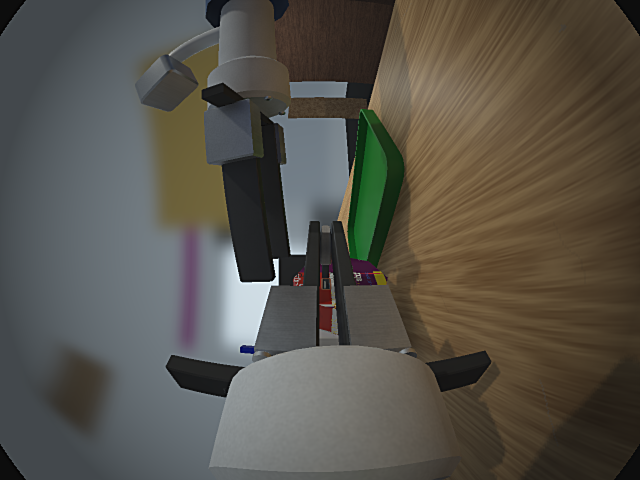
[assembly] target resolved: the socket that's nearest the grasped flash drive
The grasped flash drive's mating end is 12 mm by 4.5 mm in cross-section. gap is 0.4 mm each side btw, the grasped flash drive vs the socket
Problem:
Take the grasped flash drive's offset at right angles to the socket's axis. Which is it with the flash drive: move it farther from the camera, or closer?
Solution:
Move it farther from the camera, 3.4 mm.
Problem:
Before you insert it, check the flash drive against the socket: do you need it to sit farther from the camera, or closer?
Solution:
Farther
